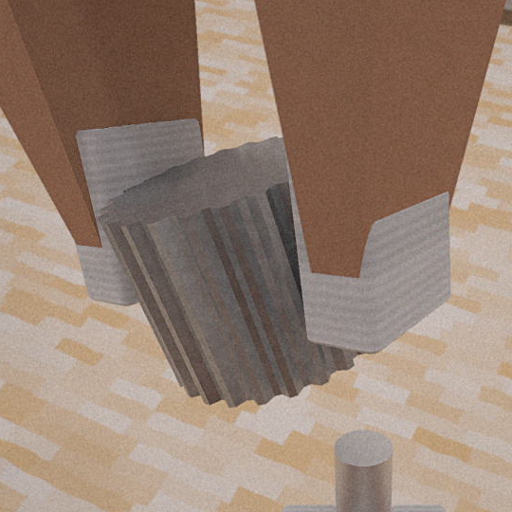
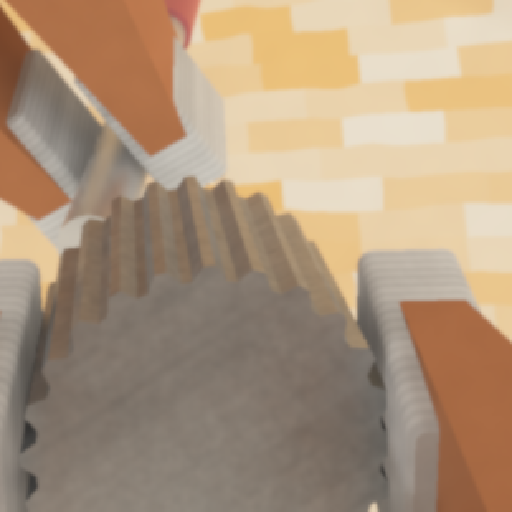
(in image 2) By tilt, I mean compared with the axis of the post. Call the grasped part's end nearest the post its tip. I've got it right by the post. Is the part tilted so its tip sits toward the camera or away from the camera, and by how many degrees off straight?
Tip away from the camera, 12.9°

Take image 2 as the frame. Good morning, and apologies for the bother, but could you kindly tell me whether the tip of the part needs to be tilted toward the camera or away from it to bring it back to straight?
Toward

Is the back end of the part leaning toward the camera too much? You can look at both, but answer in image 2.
Yes

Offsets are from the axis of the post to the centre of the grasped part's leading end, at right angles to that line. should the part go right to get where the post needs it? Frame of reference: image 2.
no

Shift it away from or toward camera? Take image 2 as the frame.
Away

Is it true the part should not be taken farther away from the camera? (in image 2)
No

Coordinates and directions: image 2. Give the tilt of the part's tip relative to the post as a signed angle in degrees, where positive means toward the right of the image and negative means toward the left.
-6.3°

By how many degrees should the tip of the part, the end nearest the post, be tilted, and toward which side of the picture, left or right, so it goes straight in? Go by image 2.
6.3° to the right

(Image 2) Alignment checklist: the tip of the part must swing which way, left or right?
right
